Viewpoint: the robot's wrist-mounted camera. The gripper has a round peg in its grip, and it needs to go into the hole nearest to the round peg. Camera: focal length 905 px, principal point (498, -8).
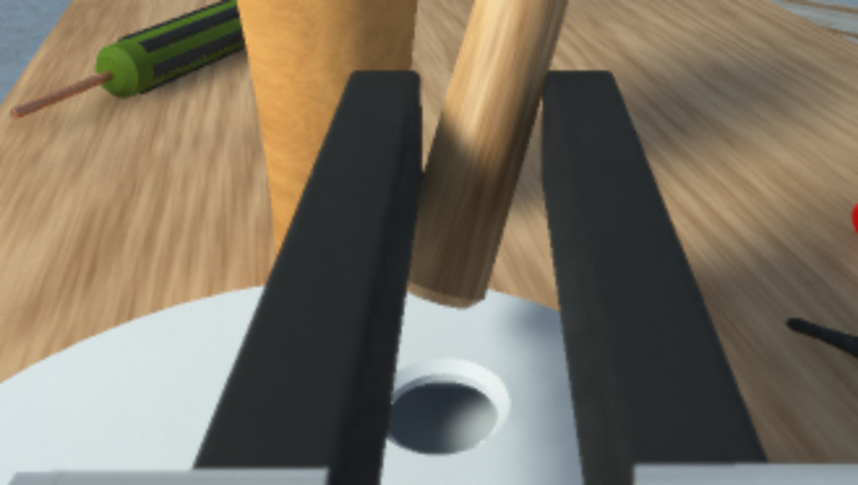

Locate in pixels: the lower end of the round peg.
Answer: (435, 297)

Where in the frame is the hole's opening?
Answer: (441, 403)

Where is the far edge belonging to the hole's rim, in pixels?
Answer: (440, 365)

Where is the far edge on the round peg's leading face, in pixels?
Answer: (431, 289)

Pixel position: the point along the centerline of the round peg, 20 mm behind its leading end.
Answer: (471, 174)

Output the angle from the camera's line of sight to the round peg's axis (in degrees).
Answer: 81

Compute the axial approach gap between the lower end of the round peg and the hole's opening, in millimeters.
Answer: 15.9

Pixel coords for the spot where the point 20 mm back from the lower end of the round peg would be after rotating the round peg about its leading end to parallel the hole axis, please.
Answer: (433, 183)

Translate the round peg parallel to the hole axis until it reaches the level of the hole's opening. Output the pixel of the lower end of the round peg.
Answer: (436, 381)

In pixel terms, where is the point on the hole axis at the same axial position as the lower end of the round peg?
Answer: (439, 316)

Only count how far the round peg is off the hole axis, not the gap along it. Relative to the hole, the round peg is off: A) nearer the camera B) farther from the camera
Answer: B

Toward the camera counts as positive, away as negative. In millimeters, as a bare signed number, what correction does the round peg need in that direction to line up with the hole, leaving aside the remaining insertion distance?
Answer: 5.1

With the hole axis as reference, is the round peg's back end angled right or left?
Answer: Right

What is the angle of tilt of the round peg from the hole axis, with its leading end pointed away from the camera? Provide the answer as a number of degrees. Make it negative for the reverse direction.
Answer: -24

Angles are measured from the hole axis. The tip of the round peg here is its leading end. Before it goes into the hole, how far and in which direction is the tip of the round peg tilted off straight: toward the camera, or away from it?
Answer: 24° toward the camera

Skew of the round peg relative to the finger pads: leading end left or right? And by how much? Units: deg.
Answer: 17° left
